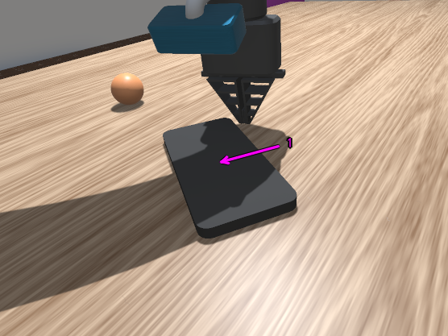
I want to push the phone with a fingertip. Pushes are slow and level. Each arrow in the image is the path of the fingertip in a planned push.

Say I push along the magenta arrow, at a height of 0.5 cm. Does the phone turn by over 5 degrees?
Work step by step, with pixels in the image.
The push goes from [278, 146] to [221, 161].
In the image, it goes mostly left.
The center of mass is at [218, 162].
The push's line passes through the center of mass.
Pushing left, through the center of mass, slides it with almost no turn.
Answer: No.
